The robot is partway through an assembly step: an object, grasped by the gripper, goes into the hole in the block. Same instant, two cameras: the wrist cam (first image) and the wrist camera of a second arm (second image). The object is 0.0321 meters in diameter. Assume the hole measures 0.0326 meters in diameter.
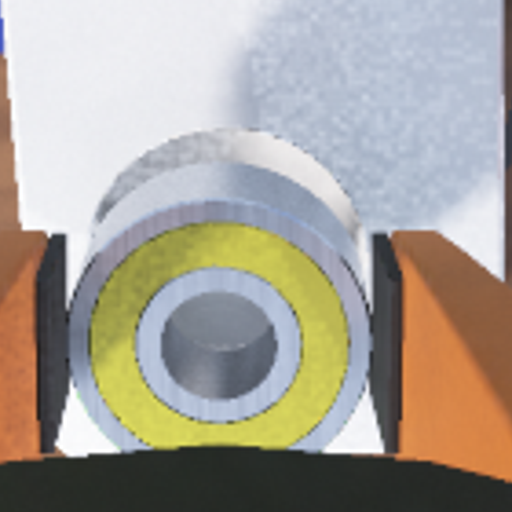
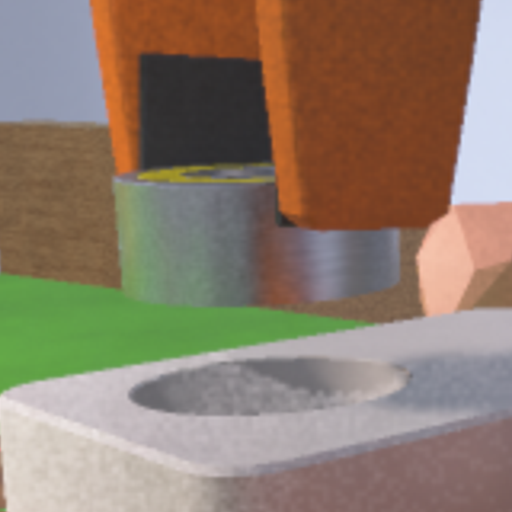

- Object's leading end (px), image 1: (221, 299)
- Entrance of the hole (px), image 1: (226, 262)
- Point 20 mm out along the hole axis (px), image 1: (222, 324)
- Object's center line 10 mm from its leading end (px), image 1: (219, 333)
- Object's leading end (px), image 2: (265, 284)
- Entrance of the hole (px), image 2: (273, 383)
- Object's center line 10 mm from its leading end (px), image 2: (259, 201)
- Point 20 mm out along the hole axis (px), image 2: (262, 220)
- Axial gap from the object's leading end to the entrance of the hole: 12.3 mm
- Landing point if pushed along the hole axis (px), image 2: (271, 383)
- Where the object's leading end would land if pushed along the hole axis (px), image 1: (224, 263)
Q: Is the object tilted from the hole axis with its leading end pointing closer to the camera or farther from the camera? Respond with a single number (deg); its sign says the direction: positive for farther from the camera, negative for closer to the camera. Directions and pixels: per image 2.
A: 0
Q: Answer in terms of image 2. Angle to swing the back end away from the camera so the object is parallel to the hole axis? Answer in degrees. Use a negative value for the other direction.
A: 0
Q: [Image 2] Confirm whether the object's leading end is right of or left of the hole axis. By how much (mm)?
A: Left, 0.2 mm
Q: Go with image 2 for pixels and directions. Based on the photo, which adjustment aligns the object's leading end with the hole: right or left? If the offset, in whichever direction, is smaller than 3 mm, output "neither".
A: neither
